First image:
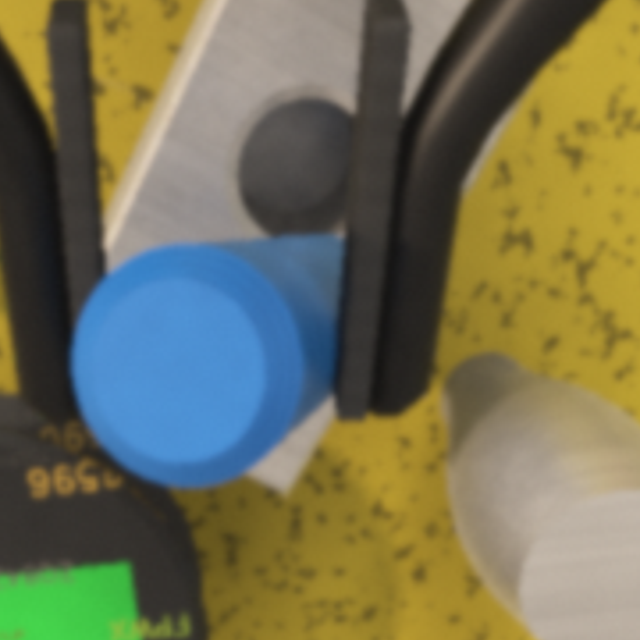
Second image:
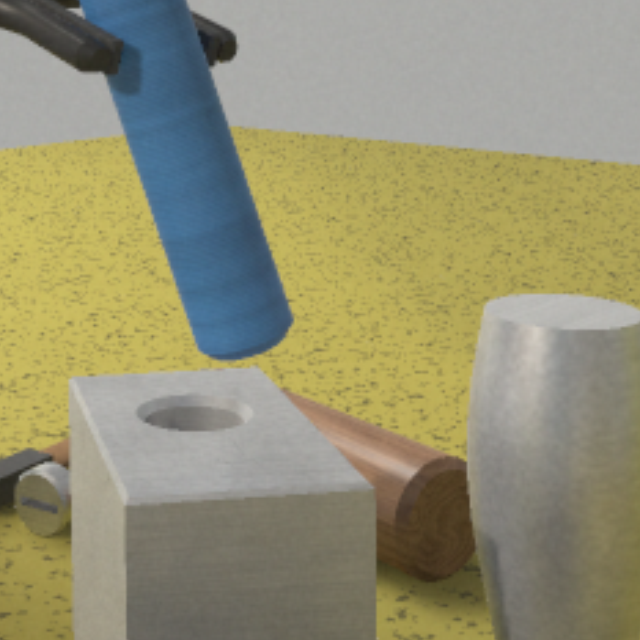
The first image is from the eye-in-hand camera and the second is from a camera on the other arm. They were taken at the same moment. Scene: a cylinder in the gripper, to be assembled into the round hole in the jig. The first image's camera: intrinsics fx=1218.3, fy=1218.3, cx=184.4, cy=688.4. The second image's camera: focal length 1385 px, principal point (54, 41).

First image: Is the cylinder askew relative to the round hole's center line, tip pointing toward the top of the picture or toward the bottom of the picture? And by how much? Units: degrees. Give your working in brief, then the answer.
Tip at (324, 309)
50 mm back along its center line: (223, 352)
If it were straight, that would be at (391, 467)
The difference has a component of 104.9 px toward the top of the picture
At about 12.98 px/mm, that's 104.9 / 12.98 = 8.1 mm
Its back end leans asin(8.1 / 50) = 9° that way, so its tip points toward the bottom of the picture
So: down, 9°

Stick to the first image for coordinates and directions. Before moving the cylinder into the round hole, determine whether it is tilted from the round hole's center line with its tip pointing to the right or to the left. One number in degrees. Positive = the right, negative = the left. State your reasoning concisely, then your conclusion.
Tip at (324, 309)
50 mm back along its center line: (223, 352)
If it were straight, that would be at (391, 467)
The difference has a component of 170.6 px to the left
At about 13.26 px/mm, that's 170.6 / 13.26 = 12.9 mm
Its back end leans asin(12.9 / 50) = 15° that way, so its tip points to the right
So: 15

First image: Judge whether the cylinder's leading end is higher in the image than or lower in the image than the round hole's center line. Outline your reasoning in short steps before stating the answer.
Tip at (324, 309), round hole at (307, 175)
Gap along the axis ≈ 13.4 mm
Pushed straight in, it lands at (312, 282)
Its miss has a component of 106.9 px toward the bottom of the picture
Scale that way ≈ 8.89 px/mm
Offset = 106.9 / 8.89 = 12.0 mm
So: lower

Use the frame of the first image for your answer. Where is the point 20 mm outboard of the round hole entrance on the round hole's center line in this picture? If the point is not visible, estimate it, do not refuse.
(324, 204)

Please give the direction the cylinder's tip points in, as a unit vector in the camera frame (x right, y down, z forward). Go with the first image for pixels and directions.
[0.25, -0.35, 0.90]

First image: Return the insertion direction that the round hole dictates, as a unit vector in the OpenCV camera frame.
[0.00, -0.51, 0.86]

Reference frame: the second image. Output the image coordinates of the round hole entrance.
(194, 412)

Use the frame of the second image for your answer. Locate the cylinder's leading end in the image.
(249, 345)

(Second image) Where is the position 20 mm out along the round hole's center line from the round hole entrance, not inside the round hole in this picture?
(192, 290)

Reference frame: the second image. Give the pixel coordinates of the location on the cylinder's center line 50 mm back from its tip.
(147, 42)

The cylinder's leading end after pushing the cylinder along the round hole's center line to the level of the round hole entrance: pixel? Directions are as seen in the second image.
(250, 429)

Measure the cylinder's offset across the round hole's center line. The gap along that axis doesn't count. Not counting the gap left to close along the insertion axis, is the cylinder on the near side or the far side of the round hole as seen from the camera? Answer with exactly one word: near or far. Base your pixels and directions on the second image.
near

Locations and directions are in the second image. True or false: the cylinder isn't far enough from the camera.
True
